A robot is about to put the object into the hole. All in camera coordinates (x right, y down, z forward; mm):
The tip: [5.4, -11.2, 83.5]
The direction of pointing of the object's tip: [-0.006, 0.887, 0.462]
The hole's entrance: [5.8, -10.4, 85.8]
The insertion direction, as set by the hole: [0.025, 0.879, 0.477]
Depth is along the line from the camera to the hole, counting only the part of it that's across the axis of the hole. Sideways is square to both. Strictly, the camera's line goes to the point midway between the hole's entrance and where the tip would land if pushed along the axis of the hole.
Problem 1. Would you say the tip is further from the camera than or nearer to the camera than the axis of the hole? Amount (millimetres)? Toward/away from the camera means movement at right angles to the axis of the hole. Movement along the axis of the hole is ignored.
nearer, 2 mm
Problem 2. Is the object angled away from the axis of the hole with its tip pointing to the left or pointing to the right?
left
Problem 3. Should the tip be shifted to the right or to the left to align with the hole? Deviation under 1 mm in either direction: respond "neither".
neither
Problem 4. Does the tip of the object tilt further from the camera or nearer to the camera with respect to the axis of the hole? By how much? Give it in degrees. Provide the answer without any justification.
nearer, 1°
